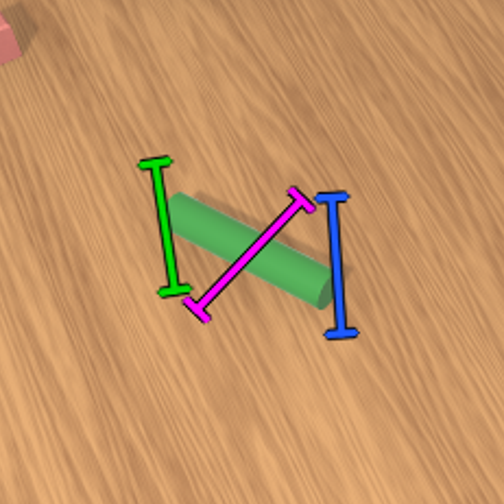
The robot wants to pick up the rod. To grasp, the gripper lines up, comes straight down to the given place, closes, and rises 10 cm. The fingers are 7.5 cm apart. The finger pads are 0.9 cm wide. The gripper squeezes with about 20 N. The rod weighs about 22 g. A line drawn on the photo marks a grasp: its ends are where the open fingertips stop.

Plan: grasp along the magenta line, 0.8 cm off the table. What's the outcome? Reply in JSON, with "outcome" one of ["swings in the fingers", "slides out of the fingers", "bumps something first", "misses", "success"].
{"outcome": "success"}
